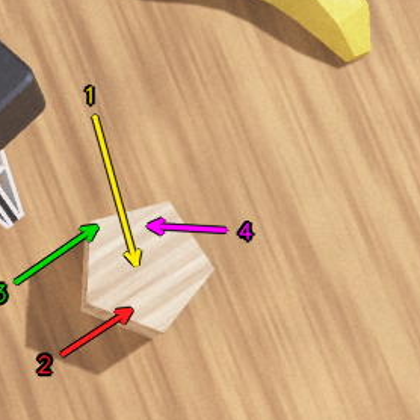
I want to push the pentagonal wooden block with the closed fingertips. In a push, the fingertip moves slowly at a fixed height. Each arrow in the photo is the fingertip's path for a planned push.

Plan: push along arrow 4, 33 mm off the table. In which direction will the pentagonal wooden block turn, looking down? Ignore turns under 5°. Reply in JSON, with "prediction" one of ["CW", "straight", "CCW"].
{"prediction": "CCW"}
